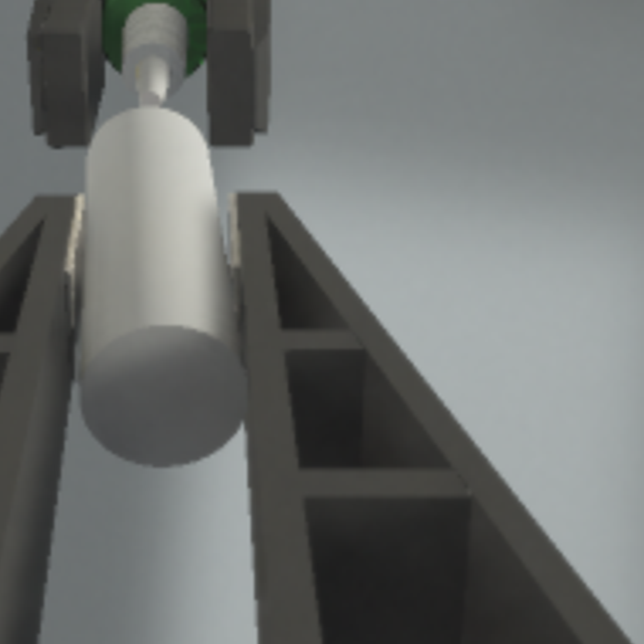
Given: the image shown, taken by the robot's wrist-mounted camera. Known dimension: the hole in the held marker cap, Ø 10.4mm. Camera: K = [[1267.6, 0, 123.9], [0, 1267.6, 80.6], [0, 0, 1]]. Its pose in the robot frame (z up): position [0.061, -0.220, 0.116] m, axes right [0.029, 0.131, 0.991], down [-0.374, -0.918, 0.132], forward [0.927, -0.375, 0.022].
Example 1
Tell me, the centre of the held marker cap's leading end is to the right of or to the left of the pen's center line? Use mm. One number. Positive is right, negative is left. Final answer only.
0
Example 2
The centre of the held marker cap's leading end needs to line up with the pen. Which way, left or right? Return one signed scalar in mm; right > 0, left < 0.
0
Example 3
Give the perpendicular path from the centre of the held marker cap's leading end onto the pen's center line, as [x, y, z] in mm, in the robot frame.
[0.0, 1.7, -0.3]
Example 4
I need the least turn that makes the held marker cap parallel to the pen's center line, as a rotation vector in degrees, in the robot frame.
[0, -3, 0]
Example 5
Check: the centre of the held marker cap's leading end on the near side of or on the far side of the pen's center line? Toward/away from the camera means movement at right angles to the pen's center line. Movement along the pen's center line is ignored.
far side
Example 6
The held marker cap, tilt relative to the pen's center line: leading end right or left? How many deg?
left, 4°
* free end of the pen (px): [151, 102]
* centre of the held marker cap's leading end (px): [147, 161]
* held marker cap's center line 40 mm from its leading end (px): [162, 370]
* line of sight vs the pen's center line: 23°
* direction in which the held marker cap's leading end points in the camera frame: [-0.01, -0.37, 0.93]
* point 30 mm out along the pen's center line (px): [142, 219]
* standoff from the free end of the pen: 13 mm
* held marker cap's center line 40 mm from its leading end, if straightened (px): [132, 369]
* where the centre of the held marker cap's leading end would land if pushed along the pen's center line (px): [151, 115]
